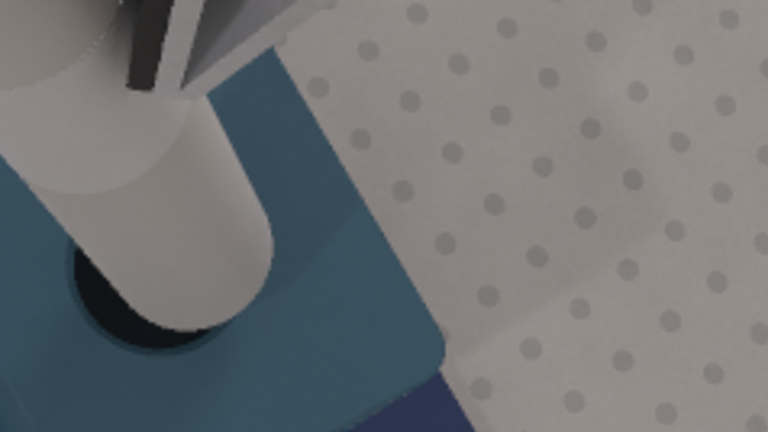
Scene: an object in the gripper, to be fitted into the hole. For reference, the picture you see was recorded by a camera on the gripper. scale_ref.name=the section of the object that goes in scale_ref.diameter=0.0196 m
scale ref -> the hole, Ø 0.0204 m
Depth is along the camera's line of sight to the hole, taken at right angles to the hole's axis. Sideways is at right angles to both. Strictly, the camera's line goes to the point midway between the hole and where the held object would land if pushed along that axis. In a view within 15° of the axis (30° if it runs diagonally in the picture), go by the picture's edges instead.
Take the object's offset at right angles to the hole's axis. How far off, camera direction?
2.3 mm too far from the camera.
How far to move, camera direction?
2.3 mm toward the camera.
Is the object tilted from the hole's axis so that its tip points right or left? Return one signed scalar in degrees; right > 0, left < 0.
19.5
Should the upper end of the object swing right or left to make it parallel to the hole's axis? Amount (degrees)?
right, 19.5 degrees
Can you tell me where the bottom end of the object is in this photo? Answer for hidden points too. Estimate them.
(193, 253)
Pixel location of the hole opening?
(157, 265)
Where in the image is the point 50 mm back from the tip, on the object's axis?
(85, 90)
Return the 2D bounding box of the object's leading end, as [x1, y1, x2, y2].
[122, 184, 265, 324]
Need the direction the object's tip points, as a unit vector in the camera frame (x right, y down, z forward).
[0.22, 0.24, 0.94]
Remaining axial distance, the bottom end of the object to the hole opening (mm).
4.2 mm
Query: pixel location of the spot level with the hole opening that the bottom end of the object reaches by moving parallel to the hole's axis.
(187, 262)
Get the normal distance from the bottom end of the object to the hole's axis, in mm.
3.8 mm
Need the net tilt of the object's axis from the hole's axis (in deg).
20.7 degrees
